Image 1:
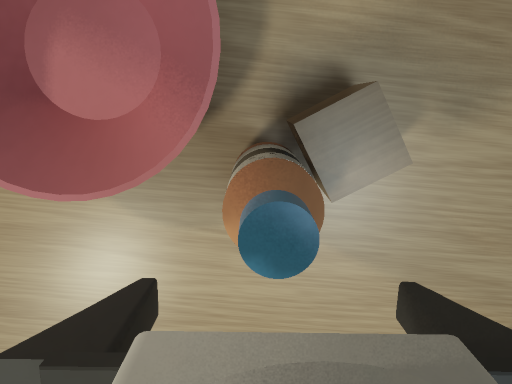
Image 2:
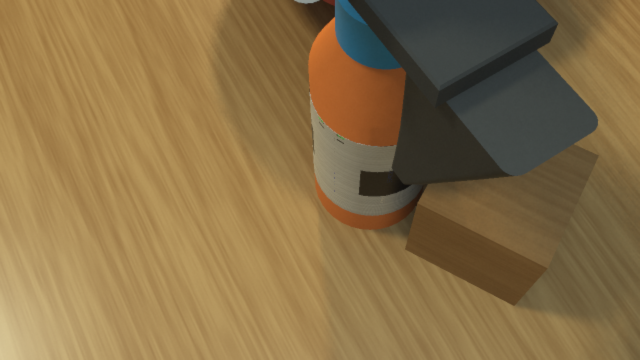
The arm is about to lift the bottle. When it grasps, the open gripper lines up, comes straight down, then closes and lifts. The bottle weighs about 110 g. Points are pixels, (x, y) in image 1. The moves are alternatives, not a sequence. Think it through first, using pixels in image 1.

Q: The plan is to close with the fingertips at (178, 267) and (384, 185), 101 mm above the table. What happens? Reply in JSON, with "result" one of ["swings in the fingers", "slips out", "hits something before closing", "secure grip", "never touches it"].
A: Way in: clear.
The fingers overlap it by 17 mm from their tips.
Width at the pads: 27 mm
Once gripped, the pads press on it head-on.
Weight: about 110 g
Center of mass: (270, 195), 1 mm horizontally from the middle of where it's gripped
The pads can hold that.
Answer: {"result": "secure grip"}

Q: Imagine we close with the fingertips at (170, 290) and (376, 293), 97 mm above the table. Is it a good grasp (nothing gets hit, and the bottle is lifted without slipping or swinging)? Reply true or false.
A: Way in: clear.
Between the pads: nothing. They close 8 mm to the side of it.
Answer: false

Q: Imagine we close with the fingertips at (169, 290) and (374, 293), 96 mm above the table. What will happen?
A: Way in: clear.
Between the pads: nothing. They close 8 mm to the side of it.
Answer: The fingers miss it, and close on air.
